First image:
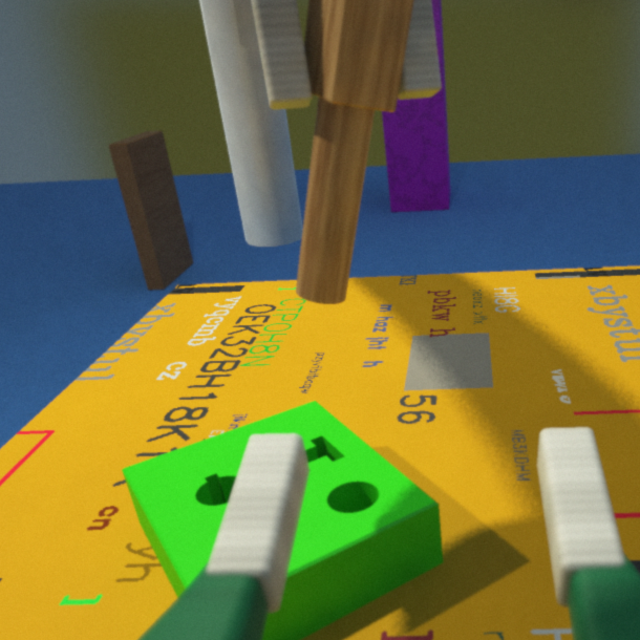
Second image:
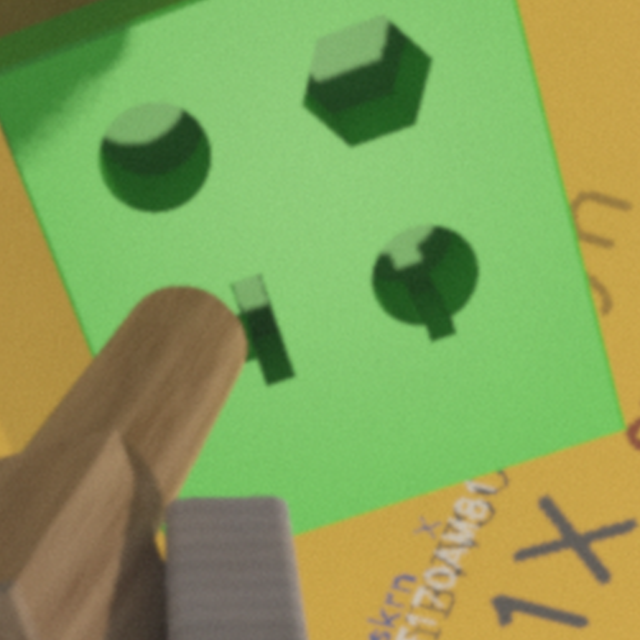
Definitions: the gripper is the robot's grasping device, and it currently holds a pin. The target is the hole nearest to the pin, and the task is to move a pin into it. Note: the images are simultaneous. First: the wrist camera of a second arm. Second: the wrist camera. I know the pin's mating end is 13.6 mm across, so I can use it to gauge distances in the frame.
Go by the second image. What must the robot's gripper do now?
Swing the pin's rear end 14° to the right and 5° away from the viewer, pivoting on its tip. Move the pin 1.4 mm toward the viewer. Then guide it straight in.
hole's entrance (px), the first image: (353, 496)
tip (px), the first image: (320, 294)
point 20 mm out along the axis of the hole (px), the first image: (345, 443)
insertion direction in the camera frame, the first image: [0.05, 0.88, 0.47]
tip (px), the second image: (183, 345)
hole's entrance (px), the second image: (155, 158)
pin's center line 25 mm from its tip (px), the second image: (128, 431)
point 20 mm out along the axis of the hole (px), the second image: (160, 199)
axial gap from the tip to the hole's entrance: 67.9 mm
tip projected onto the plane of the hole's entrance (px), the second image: (159, 167)
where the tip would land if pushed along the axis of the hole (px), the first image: (350, 494)
